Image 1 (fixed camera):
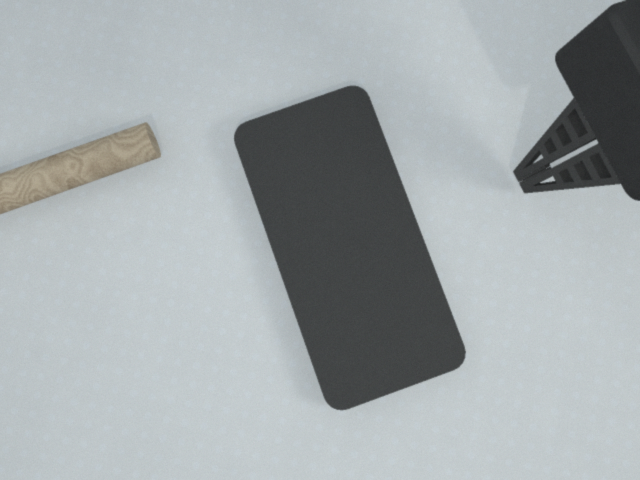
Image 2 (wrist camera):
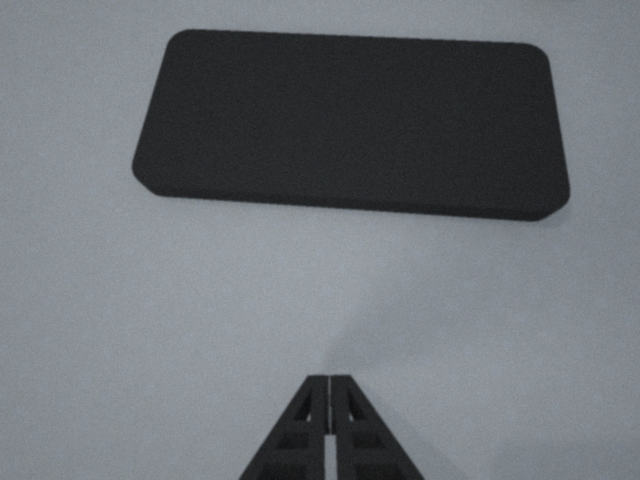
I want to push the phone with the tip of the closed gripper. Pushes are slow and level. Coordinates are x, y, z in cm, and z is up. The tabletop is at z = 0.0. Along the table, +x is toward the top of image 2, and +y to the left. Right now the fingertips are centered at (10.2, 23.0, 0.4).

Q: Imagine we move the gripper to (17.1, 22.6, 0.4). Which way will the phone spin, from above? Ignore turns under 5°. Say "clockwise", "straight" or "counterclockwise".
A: straight

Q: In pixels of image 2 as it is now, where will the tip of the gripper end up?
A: (340, 154)
